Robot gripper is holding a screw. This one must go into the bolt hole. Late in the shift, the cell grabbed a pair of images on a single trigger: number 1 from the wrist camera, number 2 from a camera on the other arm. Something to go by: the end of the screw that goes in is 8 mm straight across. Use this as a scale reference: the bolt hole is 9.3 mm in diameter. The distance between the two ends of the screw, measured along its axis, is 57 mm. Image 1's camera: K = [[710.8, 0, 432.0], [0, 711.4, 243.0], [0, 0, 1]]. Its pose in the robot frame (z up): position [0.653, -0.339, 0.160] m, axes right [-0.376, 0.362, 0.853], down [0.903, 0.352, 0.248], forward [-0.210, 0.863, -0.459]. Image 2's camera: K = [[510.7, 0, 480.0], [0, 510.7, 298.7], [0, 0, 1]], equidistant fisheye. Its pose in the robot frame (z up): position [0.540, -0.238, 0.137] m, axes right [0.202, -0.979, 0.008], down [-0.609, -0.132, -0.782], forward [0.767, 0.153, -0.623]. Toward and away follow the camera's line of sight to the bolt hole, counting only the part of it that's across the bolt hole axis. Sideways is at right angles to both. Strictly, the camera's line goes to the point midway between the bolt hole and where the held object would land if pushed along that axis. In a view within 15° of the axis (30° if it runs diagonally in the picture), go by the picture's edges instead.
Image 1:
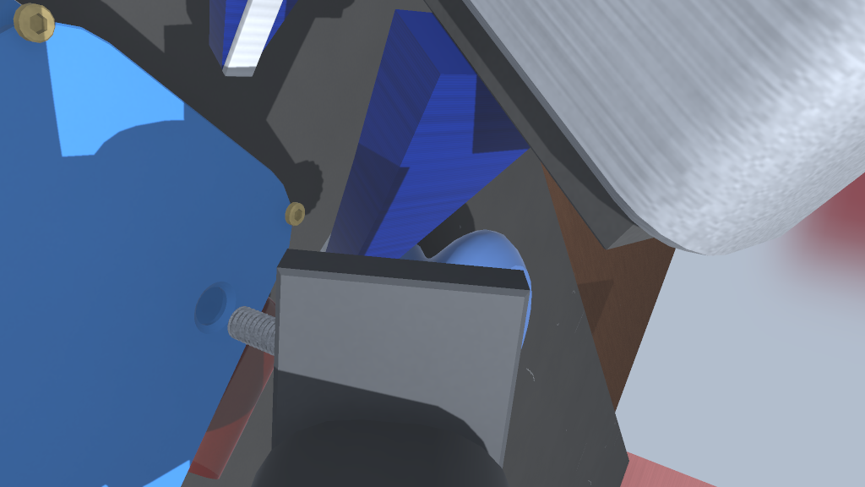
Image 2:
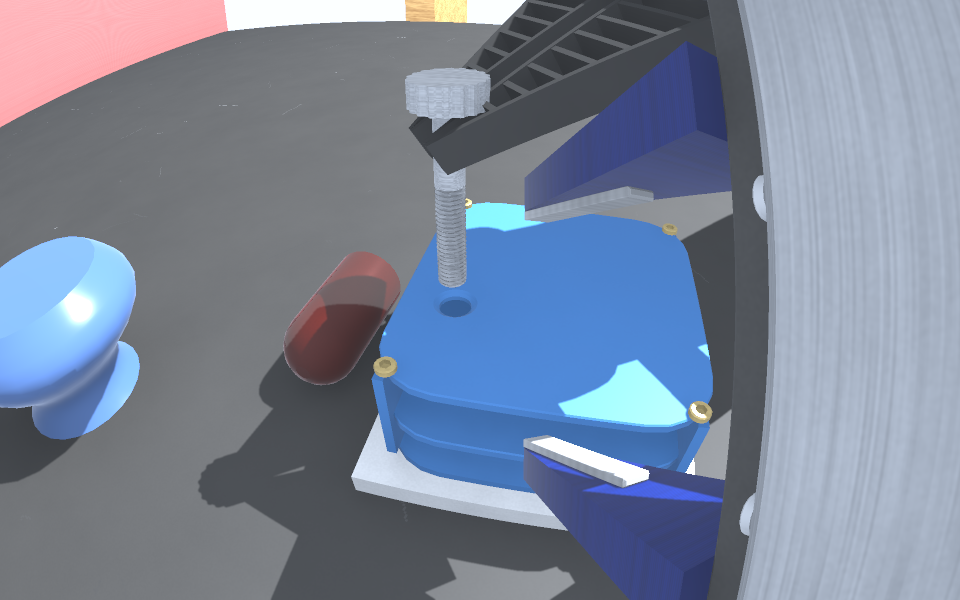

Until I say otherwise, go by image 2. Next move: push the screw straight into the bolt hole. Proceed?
No. Move the screw 1 mm right and 1 mm closer to the camera. Then push it straight in.
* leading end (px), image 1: (239, 322)
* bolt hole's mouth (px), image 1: (215, 307)
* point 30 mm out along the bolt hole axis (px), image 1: (316, 348)
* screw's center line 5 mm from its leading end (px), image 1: (255, 328)
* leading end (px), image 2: (452, 279)
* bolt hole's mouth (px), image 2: (455, 302)
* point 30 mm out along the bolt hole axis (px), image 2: (452, 210)
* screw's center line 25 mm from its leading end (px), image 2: (450, 199)
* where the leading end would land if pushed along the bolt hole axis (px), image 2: (453, 300)
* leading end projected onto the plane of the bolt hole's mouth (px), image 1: (216, 312)
